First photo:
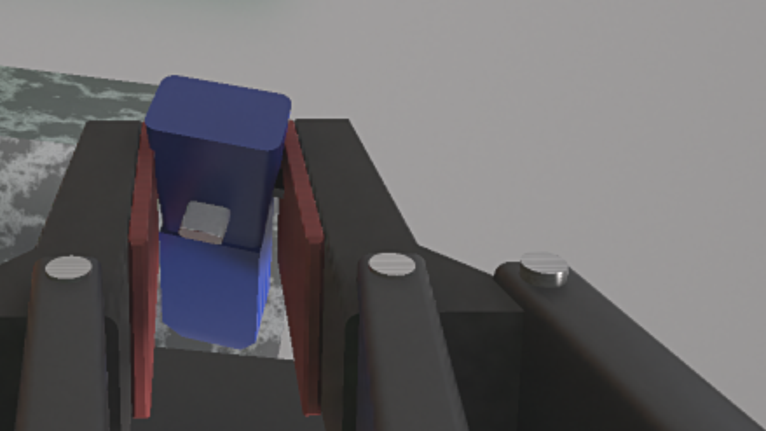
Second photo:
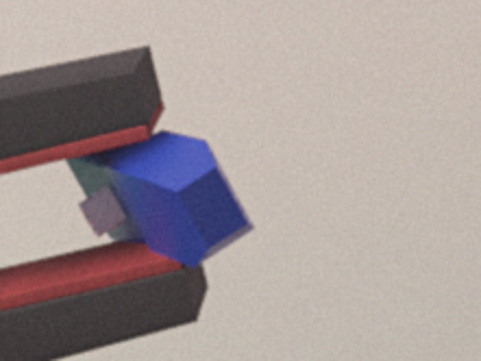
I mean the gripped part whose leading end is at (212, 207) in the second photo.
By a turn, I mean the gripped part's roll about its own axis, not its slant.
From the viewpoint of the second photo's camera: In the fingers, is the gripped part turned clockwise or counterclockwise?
counterclockwise
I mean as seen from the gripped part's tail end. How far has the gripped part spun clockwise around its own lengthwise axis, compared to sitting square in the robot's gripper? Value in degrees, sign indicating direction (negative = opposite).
15
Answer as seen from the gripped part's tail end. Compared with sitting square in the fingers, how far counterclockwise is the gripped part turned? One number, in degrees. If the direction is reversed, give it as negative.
-15
